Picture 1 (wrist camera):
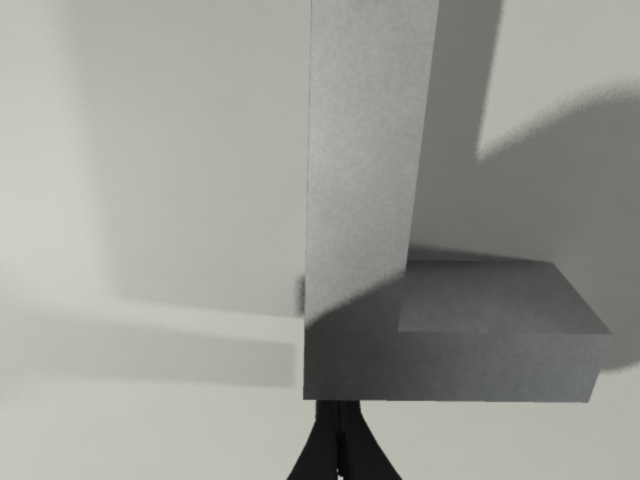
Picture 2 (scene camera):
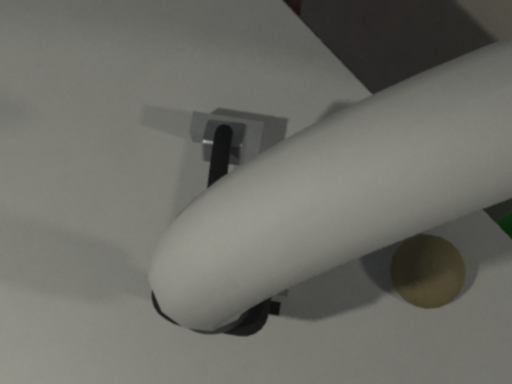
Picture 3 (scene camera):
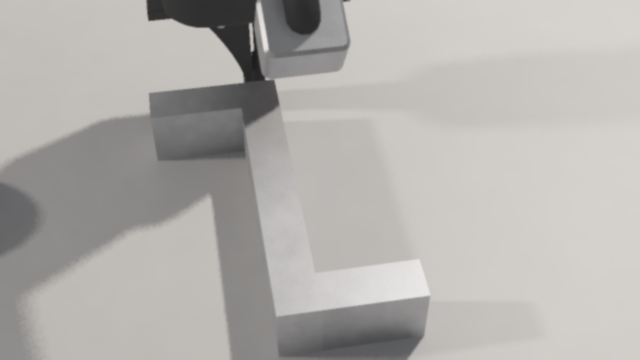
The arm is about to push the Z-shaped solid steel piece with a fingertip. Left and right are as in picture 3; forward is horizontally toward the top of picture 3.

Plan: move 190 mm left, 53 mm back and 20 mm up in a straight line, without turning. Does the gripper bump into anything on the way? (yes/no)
no
